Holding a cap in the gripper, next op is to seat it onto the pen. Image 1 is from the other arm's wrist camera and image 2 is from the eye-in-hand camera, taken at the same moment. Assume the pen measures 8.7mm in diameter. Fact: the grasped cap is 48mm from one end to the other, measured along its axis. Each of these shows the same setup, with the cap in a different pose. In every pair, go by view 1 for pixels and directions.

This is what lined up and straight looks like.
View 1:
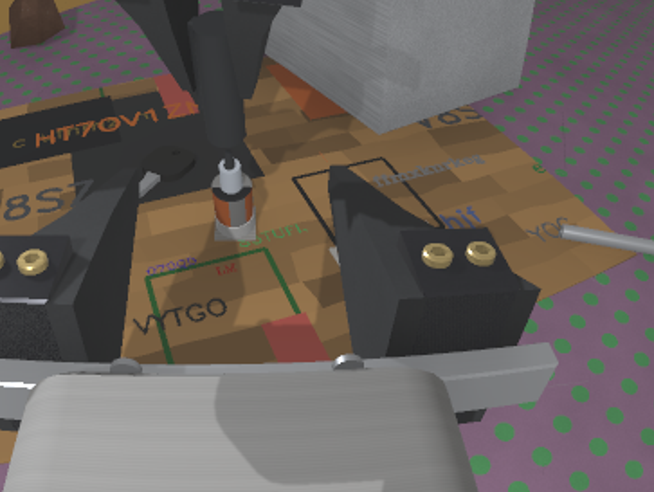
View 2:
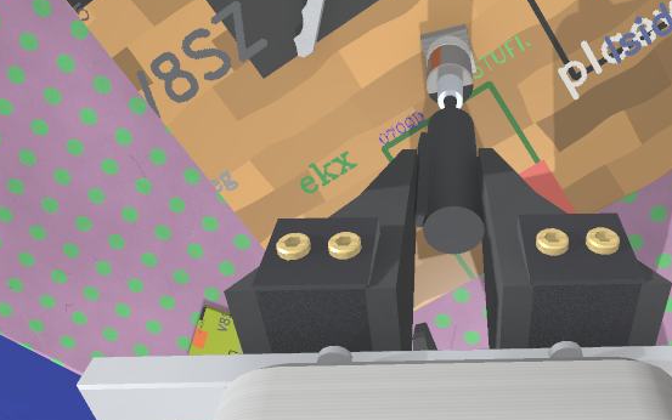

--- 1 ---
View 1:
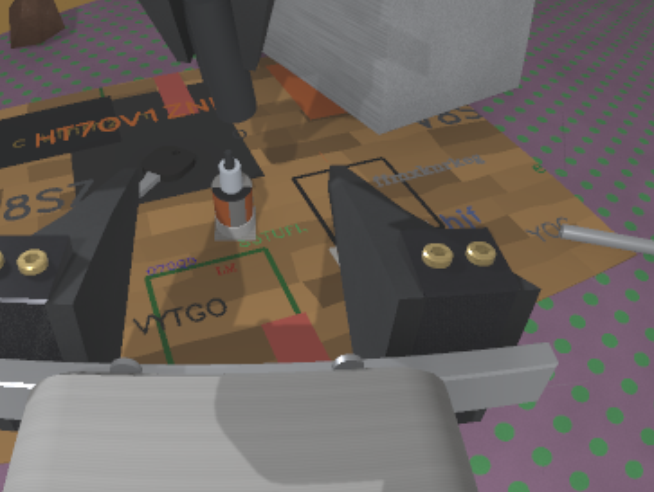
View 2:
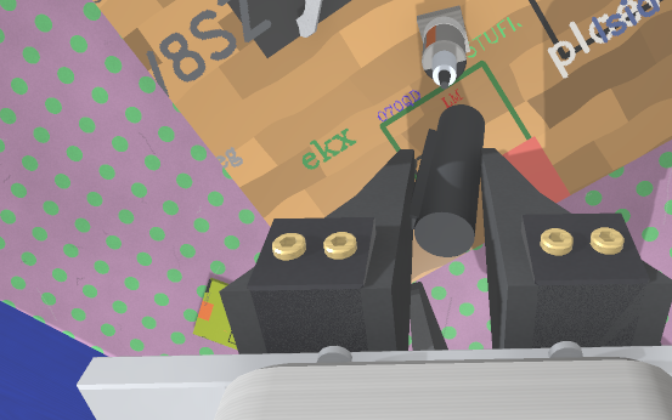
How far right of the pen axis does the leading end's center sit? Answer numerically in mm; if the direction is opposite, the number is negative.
4.2
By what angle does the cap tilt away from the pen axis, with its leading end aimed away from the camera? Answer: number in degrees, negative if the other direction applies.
1
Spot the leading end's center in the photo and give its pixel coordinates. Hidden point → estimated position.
(236, 108)
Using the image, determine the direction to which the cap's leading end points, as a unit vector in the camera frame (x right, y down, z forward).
[0.17, 0.58, 0.80]

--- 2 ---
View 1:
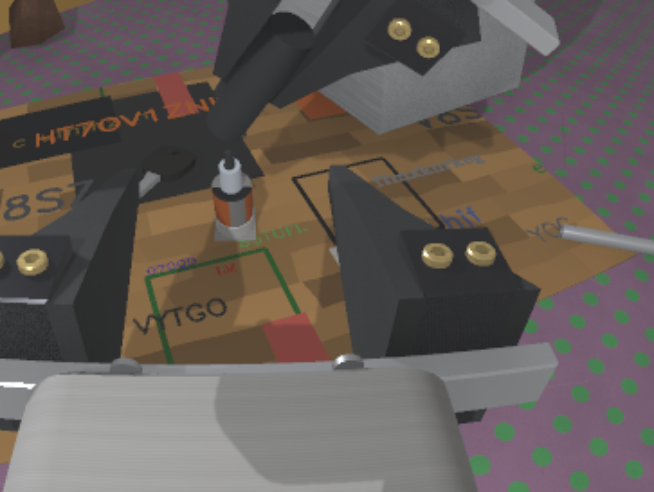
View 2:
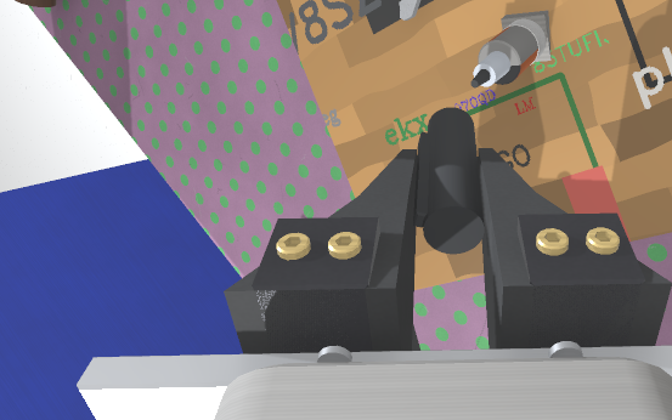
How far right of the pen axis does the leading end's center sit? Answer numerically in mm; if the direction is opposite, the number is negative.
0.1
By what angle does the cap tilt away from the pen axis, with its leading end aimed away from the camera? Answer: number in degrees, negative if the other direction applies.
11
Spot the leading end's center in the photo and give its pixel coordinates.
(225, 124)
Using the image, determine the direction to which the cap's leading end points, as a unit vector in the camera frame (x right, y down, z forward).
[-0.40, 0.45, 0.80]

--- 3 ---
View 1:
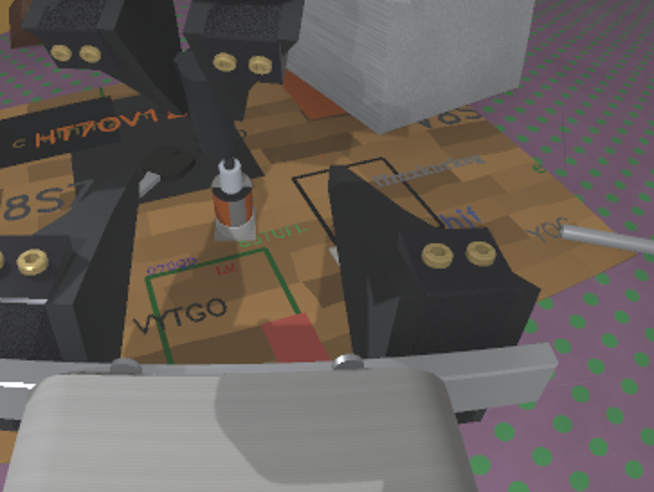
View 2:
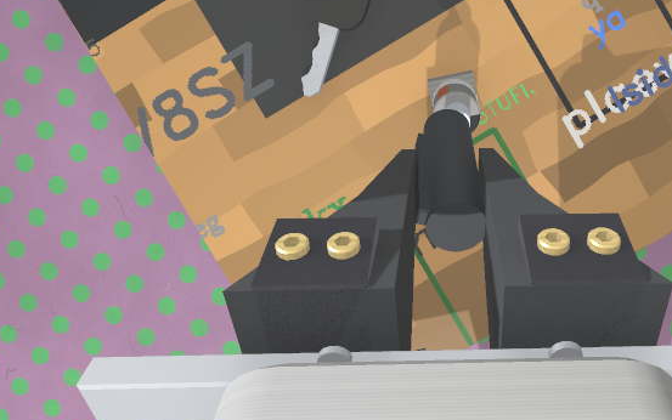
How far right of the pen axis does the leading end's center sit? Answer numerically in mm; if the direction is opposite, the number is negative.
-3.2
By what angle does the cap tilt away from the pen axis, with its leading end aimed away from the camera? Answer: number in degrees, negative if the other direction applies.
13
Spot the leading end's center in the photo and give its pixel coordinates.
(218, 142)
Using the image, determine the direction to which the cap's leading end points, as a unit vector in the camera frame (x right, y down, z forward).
[0.06, 0.41, 0.91]

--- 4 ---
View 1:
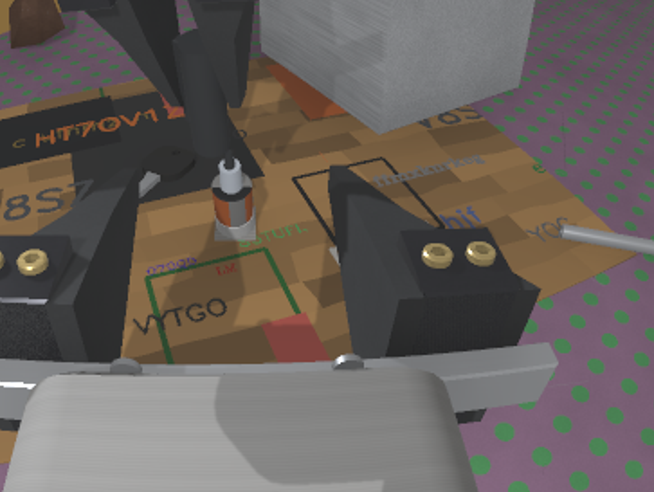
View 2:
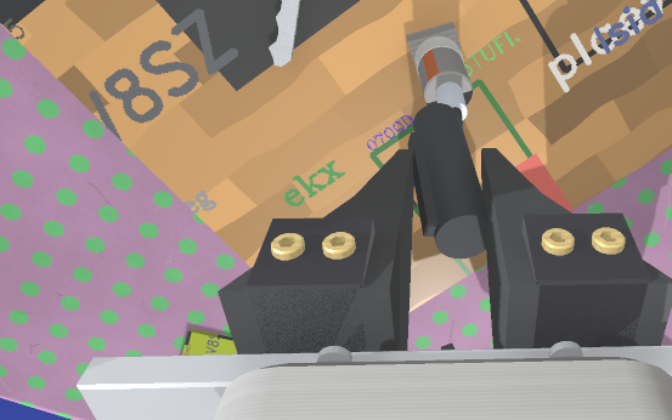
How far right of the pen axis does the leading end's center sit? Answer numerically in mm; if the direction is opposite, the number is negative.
-5.5
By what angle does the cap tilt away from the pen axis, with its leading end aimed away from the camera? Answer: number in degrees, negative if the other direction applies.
0
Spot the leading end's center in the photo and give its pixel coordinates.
(212, 144)
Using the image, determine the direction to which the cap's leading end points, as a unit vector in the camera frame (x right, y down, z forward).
[0.05, 0.61, 0.79]

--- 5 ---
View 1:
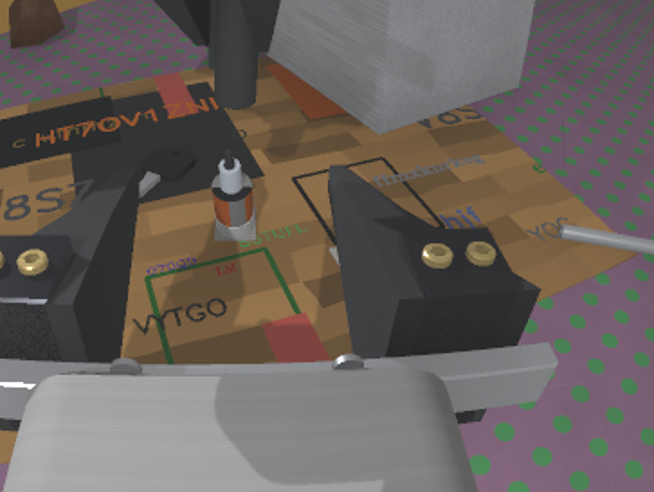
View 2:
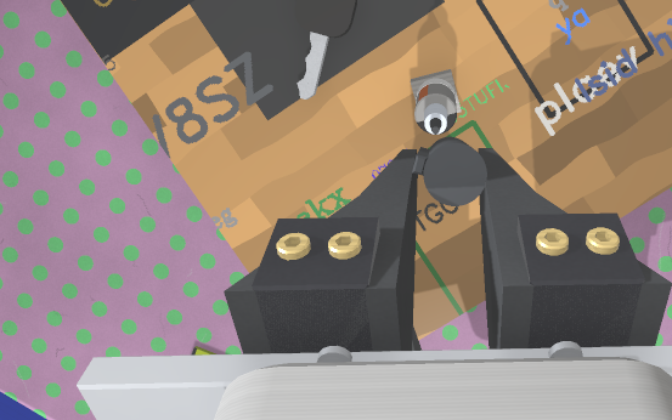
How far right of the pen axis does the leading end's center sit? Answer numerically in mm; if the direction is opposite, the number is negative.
3.9
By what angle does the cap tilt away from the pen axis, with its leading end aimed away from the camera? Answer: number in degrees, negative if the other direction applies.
-15
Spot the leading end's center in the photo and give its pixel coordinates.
(235, 100)
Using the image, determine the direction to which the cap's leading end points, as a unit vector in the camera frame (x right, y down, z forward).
[-0.03, 0.80, 0.60]
